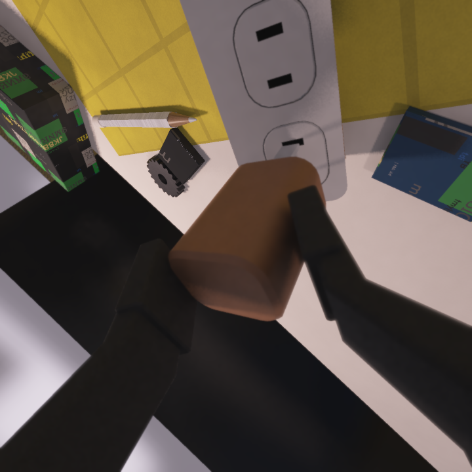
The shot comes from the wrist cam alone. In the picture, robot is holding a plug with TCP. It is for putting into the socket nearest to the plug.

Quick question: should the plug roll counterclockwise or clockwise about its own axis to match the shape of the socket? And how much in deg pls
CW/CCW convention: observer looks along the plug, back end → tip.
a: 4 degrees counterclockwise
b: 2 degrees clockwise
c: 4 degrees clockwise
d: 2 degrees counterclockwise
c
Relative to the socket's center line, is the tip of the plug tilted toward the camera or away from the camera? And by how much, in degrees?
5 degrees toward
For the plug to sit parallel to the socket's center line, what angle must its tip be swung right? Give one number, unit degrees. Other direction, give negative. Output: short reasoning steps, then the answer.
Tip at (295, 162)
50 mm back along its center line: (232, 269)
If it were straight, that would be at (282, 271)
The difference has a component of 50.8 px left
At about 4.18 px/mm, that's 50.8 / 4.18 = 12.2 mm
Its back end leans asin(12.2 / 50) = 14° that way, so its tip points right
Final answer: -14
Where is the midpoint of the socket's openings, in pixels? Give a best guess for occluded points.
(296, 159)
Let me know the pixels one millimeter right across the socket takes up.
2.8
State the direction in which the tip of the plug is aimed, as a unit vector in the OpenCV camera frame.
[0.44, -0.68, 0.59]
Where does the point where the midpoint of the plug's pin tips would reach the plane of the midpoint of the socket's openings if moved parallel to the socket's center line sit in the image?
(296, 159)
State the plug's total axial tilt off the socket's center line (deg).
15
